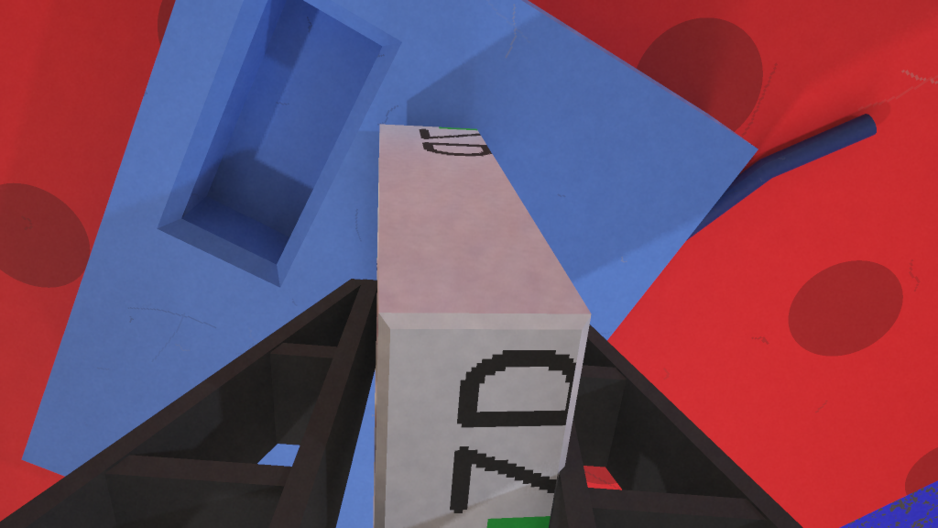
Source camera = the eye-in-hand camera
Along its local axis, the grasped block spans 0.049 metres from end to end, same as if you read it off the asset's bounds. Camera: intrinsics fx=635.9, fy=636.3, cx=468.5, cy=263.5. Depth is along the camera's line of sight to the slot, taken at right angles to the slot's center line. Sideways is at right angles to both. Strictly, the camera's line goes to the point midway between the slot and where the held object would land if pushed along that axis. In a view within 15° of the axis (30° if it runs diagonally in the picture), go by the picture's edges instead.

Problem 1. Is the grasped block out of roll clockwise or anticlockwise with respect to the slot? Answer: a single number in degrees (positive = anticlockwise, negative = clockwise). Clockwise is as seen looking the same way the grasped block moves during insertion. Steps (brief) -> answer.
Across its tip, its midline runs from (382, 244) to (461, 246)
Matched to the slot, that would run from (386, 228) to (457, 261)
So it's rolled about 25° anticlockwise
Answer: 25
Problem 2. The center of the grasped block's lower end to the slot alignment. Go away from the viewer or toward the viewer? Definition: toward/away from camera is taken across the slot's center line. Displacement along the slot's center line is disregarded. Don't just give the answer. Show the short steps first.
Tip at (422, 245), slot at (271, 141)
Gap along the axis ≈ 2.4 mm
Pushed straight in, it lands at (423, 238)
Its miss has a component of 10.4 px away from the viewer
Scale that way ≈ 6.89 px/mm
Offset = 10.4 / 6.89 = 1.5 mm
Answer: Toward
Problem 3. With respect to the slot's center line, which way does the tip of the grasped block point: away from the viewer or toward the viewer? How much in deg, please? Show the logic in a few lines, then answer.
Tip at (422, 245)
30 mm back along its center line: (441, 370)
If it were straight, that would be at (395, 378)
The difference has a component of 26.1 px toward the viewer
At about 9.2 px/mm, that's 26.1 / 9.2 = 2.8 mm
Its back end leans asin(2.8 / 30) = 5° that way, so its tip points away from the viewer
Answer: Away, 5 degrees
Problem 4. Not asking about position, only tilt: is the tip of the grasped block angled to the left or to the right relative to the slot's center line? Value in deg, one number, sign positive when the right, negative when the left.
-6
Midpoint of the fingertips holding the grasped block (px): (452, 325)
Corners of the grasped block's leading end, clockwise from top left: (384, 128), (470, 132), (454, 344), (380, 345)
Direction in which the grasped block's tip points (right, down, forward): [-0.13, -0.41, 0.90]
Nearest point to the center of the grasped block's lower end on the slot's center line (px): (265, 146)
